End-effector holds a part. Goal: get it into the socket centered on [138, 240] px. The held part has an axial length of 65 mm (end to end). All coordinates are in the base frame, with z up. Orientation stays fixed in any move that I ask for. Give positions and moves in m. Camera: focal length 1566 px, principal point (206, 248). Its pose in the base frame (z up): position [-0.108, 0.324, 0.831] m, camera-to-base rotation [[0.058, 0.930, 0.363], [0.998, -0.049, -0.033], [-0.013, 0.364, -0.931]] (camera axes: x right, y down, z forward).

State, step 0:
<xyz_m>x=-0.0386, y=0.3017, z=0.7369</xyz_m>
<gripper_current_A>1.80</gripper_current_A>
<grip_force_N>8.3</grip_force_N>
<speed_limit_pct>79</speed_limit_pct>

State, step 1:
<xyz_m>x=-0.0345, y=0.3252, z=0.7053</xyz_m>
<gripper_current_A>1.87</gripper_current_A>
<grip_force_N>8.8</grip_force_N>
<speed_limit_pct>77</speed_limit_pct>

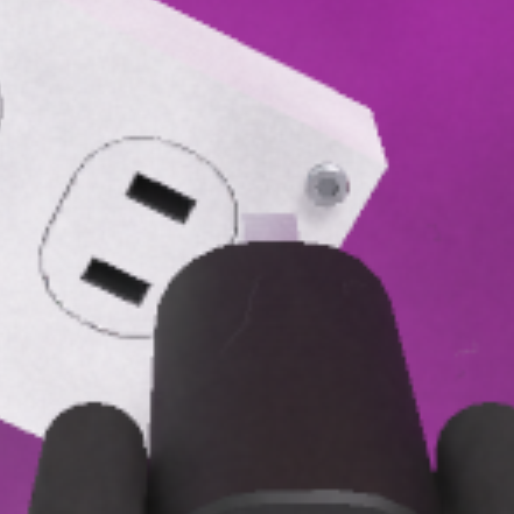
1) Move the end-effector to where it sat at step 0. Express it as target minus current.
x=-0.0041, y=-0.0235, z=0.0316
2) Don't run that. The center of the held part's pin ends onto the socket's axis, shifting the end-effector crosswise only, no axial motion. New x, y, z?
x=-0.0341, y=0.3091, z=0.7053
